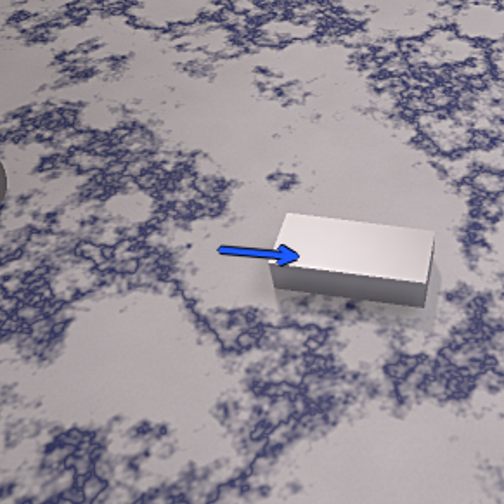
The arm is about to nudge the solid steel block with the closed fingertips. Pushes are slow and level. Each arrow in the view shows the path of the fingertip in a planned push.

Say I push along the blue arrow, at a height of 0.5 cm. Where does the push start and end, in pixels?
From (221, 249) to (294, 256)

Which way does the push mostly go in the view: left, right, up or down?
right

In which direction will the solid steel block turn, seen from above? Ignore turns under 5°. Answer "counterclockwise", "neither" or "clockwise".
neither
